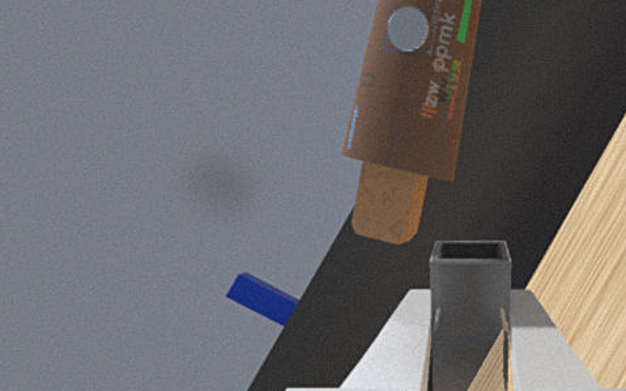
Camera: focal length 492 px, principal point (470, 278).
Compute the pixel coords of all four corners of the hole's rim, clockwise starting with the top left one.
(442, 242), (498, 242), (501, 258), (439, 258)
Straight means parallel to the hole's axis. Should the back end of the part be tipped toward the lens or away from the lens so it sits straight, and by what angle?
Toward the lens, 6°
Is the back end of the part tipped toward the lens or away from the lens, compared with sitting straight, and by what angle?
Away from the lens, 6°
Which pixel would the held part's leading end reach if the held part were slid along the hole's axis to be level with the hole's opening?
(384, 245)
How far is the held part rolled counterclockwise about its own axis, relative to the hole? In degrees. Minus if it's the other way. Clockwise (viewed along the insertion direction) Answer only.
-9
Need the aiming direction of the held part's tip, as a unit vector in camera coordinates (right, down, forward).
[-0.23, 0.95, 0.20]
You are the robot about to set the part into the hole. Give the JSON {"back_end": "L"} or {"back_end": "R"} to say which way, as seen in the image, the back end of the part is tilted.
{"back_end": "R"}
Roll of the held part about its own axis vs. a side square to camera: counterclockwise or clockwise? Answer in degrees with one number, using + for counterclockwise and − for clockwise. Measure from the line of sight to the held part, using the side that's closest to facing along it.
-17
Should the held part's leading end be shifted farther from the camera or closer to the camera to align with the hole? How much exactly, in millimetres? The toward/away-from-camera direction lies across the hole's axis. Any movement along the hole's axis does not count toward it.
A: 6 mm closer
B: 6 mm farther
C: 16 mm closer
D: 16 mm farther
A
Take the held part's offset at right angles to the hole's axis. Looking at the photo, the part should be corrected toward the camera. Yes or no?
Yes
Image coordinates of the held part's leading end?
(383, 237)
